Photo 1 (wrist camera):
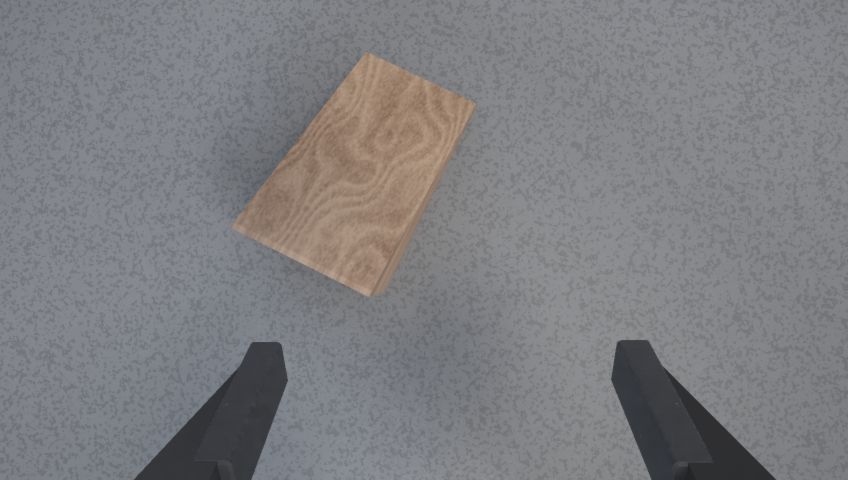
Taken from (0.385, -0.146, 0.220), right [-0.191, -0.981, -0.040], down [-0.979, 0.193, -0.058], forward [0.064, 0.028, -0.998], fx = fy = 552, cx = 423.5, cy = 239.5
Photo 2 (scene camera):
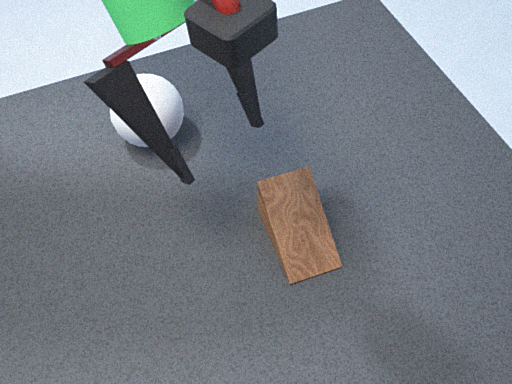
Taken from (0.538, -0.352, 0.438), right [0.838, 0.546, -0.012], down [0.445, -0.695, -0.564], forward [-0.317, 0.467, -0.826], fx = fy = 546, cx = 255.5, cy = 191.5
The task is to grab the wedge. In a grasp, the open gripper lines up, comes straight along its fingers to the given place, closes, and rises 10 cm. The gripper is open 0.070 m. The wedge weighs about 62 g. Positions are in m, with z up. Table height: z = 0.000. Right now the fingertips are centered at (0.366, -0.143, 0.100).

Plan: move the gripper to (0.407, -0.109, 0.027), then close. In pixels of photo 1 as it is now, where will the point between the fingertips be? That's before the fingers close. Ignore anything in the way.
(331, 231)

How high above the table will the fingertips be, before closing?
0.027 m

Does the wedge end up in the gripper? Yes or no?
Yes

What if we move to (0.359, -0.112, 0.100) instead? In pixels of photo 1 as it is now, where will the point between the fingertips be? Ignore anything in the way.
(314, 419)

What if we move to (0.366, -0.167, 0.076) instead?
(539, 328)

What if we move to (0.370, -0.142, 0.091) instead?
(442, 337)

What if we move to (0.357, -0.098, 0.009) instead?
(336, 369)

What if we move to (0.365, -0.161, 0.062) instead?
(512, 330)
